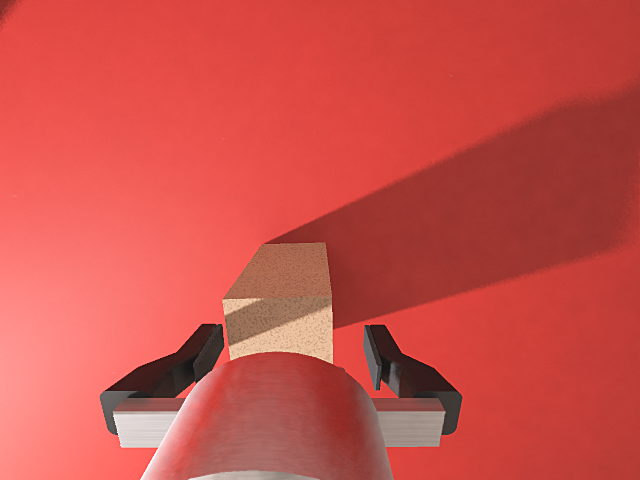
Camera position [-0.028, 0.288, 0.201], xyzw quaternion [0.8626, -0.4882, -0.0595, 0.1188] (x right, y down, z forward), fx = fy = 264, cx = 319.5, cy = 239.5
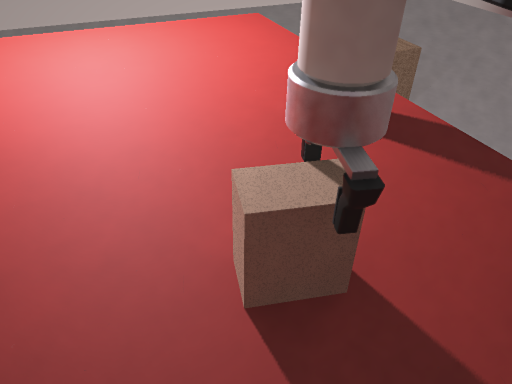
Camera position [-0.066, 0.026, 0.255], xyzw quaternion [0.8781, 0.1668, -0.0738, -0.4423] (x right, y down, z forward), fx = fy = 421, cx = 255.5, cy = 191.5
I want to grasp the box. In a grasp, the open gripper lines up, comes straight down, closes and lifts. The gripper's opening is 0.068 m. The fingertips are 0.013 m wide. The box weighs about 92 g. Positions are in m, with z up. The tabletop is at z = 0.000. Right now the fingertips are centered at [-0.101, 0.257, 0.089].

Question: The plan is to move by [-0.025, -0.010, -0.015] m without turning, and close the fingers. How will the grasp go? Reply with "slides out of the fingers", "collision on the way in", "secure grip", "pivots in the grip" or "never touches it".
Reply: secure grip

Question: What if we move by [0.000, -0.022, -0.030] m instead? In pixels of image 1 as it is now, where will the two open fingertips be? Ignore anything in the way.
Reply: [273, 320] and [384, 321]

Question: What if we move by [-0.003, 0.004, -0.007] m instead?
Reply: [219, 327] and [352, 327]

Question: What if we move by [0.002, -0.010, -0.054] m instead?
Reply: [265, 291] and [363, 291]

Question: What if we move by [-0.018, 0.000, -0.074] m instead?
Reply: [246, 293] and [334, 294]
